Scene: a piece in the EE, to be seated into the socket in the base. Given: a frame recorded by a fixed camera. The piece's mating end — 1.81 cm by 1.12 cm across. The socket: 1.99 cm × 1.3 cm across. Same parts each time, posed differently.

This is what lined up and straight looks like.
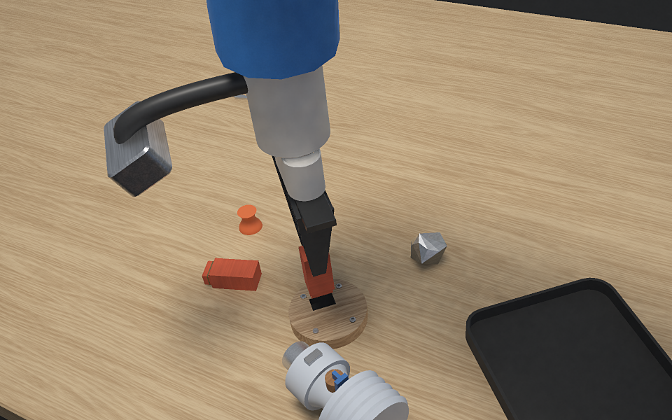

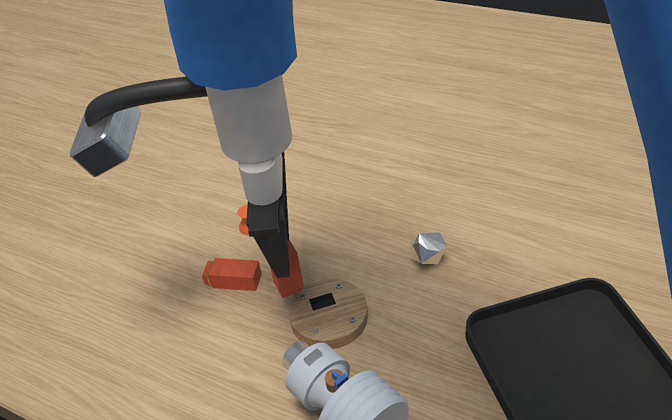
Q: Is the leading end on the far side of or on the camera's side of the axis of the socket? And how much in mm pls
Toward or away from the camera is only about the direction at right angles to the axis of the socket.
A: Far side, 16.4 mm

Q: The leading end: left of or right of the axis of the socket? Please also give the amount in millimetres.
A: Left, 24.6 mm

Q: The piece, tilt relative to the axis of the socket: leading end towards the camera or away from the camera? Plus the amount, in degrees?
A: Towards, 1°
